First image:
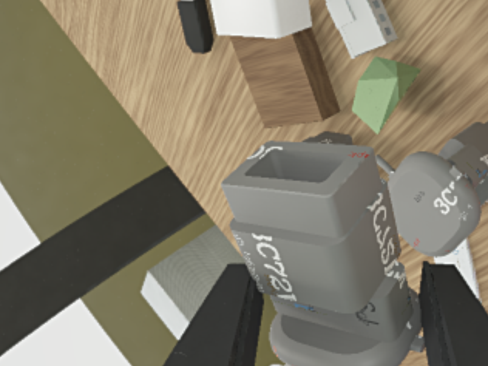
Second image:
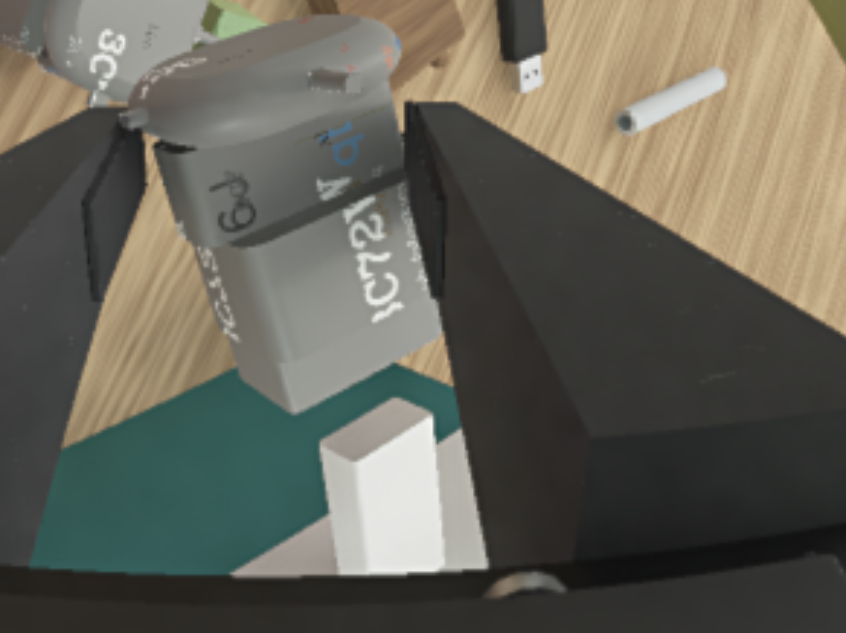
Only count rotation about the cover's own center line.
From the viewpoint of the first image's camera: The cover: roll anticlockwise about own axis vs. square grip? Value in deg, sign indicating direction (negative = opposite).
-30
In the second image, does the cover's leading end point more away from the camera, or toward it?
Away
